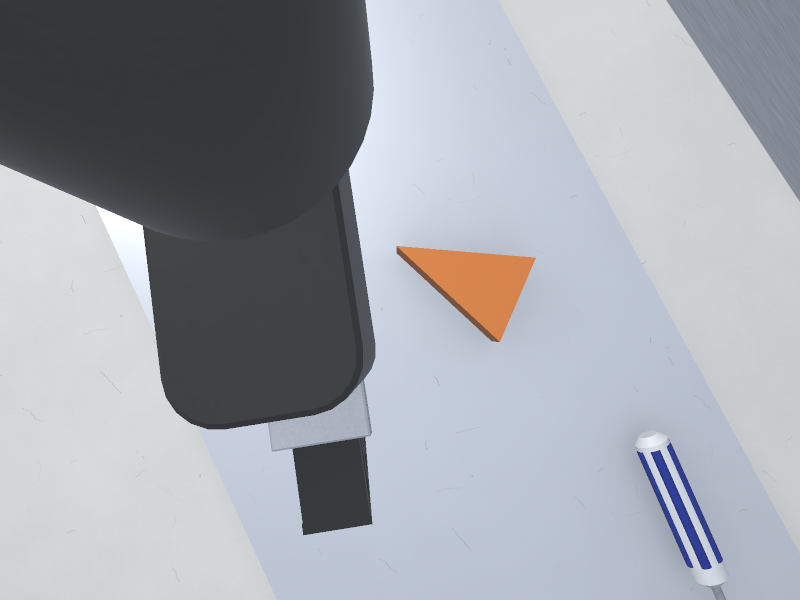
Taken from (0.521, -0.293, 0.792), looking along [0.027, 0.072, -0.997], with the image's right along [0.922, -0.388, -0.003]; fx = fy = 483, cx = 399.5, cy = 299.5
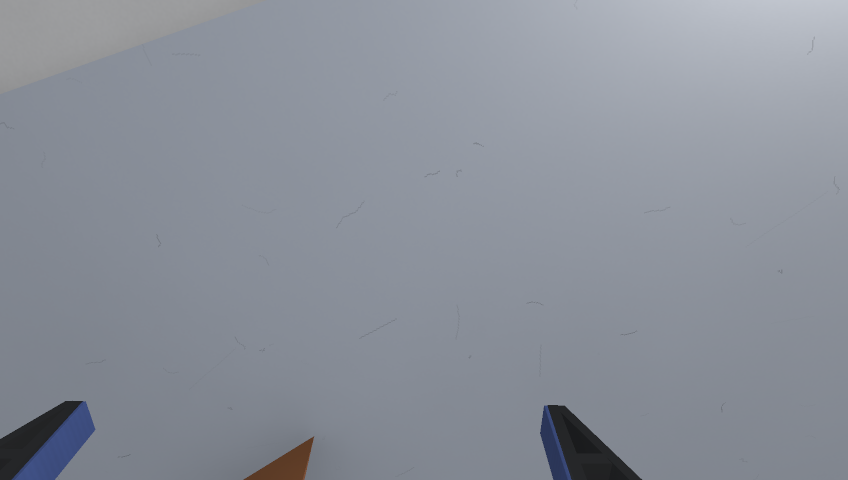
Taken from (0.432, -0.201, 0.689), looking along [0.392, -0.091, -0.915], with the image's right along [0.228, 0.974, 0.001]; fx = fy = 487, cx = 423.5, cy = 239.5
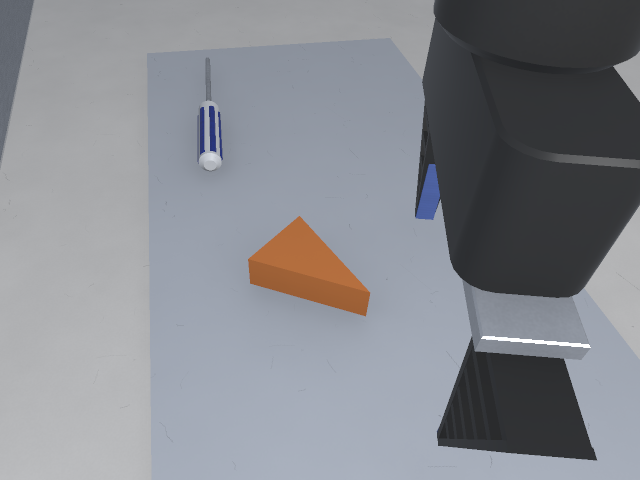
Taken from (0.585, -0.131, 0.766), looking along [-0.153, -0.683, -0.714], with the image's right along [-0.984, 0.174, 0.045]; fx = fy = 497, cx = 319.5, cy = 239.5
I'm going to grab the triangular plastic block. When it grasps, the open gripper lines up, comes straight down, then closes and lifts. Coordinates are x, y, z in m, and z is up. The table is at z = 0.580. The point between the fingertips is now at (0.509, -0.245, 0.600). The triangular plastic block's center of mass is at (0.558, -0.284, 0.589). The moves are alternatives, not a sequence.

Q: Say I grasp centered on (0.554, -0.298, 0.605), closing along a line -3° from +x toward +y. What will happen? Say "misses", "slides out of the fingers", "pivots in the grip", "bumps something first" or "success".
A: misses

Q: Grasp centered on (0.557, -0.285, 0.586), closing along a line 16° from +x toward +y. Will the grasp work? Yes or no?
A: Yes

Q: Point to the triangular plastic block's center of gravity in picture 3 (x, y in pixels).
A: (304, 266)

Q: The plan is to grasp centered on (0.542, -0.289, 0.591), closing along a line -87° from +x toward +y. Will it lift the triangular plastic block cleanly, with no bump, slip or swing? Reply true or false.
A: true

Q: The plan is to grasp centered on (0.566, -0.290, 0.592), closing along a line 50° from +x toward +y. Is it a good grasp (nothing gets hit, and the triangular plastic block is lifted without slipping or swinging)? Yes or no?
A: Yes

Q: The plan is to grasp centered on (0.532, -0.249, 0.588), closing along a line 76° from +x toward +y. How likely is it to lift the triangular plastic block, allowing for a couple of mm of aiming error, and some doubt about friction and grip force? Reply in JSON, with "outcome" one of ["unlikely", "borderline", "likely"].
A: {"outcome": "unlikely"}

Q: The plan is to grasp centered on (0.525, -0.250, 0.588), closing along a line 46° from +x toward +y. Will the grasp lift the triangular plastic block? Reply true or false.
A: false

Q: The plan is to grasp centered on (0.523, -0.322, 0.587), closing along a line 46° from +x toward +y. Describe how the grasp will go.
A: A finger hits the triangular plastic block on the way in.

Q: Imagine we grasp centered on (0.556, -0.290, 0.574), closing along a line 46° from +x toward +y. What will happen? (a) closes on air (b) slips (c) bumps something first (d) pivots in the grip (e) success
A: c

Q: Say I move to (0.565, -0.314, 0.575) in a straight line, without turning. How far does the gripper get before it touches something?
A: About 0.074 m

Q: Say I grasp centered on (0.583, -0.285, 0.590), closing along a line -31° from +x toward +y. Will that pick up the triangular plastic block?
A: No
